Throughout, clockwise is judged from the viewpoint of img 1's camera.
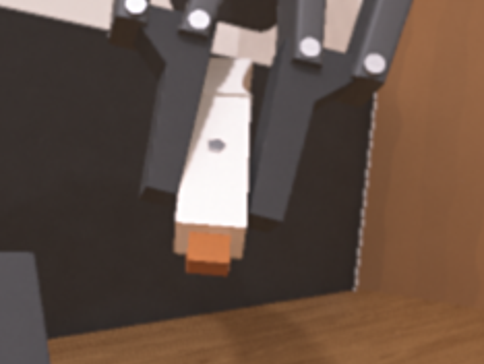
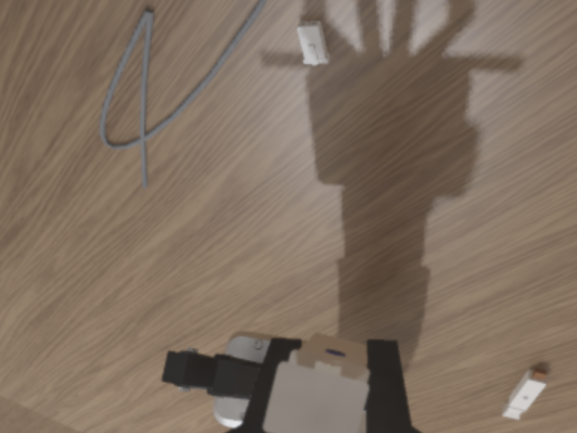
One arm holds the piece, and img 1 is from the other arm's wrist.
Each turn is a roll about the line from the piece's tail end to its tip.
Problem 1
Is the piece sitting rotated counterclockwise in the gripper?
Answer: yes
